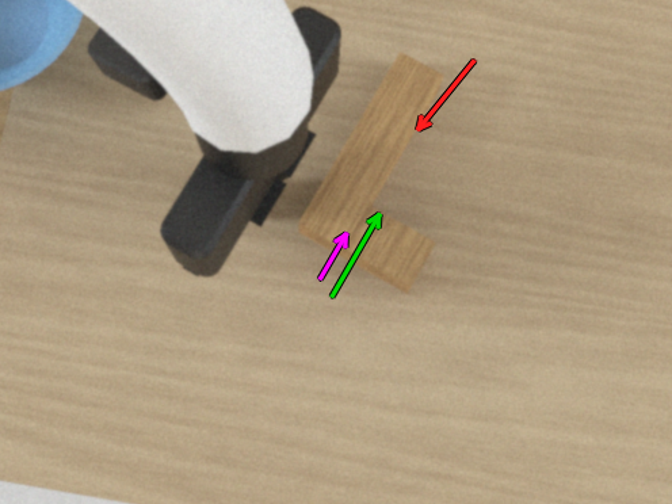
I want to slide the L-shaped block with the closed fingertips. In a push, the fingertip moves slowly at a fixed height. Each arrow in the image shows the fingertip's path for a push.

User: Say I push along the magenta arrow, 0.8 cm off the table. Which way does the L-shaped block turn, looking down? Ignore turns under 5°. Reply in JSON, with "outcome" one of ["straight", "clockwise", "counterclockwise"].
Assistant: {"outcome": "straight"}
